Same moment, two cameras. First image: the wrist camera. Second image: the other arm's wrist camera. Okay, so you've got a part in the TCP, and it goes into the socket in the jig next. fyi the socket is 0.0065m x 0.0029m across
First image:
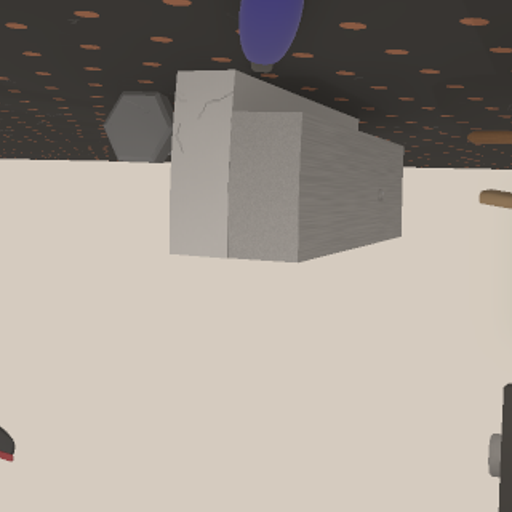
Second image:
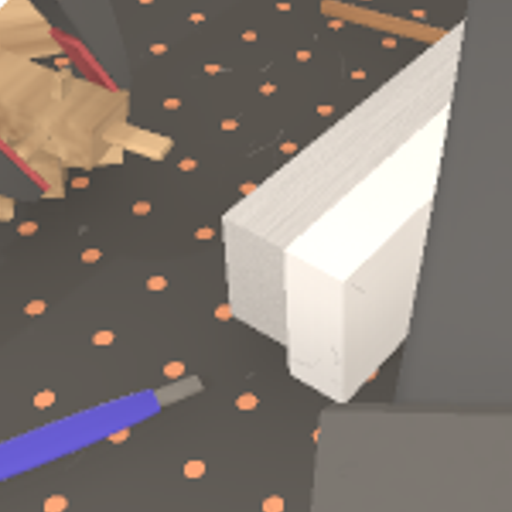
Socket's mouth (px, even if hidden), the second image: (405, 109)
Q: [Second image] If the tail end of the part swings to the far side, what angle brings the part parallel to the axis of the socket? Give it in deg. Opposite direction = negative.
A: 17
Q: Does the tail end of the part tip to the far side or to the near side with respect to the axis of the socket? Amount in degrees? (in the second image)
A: 17° to the near side
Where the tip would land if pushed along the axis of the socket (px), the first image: (330, 191)
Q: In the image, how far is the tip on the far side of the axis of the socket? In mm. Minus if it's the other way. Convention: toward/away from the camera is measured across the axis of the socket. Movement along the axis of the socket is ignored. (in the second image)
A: -25.6
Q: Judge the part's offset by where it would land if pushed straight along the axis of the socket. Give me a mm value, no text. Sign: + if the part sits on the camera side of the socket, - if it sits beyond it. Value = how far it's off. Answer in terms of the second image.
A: 25.6
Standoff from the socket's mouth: 30.4 mm
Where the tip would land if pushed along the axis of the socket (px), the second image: (286, 213)
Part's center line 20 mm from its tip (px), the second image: (72, 117)
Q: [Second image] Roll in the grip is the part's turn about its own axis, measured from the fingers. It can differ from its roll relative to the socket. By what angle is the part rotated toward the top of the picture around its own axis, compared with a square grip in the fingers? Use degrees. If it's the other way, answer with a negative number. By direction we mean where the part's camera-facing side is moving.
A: 33
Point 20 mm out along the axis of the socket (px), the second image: (330, 74)
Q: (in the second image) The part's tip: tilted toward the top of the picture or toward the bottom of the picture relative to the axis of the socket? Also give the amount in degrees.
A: 7° up
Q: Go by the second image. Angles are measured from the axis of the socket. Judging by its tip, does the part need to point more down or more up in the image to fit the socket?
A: down
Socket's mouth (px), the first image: (380, 195)
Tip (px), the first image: (485, 196)
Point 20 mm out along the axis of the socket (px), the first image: (459, 197)
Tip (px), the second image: (166, 150)
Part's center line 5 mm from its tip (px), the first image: (509, 200)
